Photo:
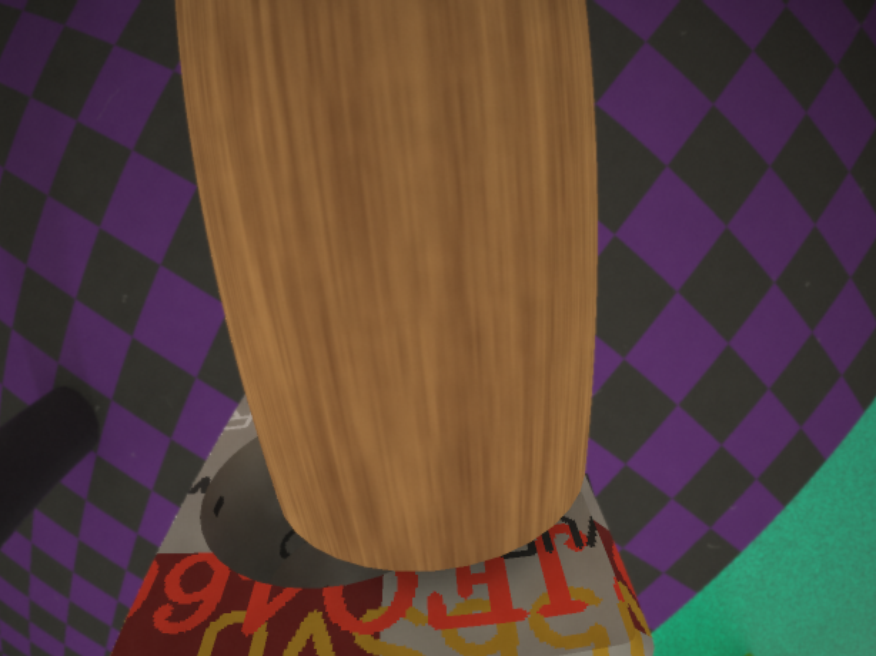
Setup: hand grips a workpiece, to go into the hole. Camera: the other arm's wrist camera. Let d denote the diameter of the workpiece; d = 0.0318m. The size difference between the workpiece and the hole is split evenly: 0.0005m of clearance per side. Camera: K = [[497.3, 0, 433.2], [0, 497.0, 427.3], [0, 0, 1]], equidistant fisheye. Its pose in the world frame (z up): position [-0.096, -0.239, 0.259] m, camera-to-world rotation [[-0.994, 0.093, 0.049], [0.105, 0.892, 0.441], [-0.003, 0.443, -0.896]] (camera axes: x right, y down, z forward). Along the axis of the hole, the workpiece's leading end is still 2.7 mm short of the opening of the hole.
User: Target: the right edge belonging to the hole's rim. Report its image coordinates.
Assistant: (478, 446)

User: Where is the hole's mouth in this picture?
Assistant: (337, 475)

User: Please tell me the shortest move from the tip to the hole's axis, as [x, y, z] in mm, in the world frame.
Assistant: [10.6, -0.2, -1.8]

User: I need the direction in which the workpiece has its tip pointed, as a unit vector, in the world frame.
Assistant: [0.02, 1.00, -0.08]

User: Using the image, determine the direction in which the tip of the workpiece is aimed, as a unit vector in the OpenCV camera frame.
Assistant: [0.09, 0.86, 0.51]

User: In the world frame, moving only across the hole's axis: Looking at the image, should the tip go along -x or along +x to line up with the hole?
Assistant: +x

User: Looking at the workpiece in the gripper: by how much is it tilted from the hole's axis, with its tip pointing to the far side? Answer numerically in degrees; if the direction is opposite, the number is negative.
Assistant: -1

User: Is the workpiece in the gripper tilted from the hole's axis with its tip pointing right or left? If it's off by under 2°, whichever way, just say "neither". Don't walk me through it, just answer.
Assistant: neither

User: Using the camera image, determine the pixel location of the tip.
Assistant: (428, 457)

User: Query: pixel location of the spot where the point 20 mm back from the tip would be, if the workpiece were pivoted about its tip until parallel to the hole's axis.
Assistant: (403, 264)

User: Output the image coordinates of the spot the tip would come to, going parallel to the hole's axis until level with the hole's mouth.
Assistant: (431, 477)

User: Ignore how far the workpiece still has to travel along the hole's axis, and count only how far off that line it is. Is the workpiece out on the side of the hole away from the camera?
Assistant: No

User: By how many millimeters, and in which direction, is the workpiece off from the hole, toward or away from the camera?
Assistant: 3.9 mm toward the camera

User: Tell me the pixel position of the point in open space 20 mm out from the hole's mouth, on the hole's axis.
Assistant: (295, 303)

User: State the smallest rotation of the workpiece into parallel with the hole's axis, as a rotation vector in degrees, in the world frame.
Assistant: [-1, 0, 1]

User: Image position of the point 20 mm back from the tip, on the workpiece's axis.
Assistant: (407, 263)

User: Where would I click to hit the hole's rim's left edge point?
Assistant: (202, 501)

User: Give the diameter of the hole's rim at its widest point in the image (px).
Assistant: 289 px

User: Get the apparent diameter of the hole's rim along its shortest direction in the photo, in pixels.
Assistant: 175 px
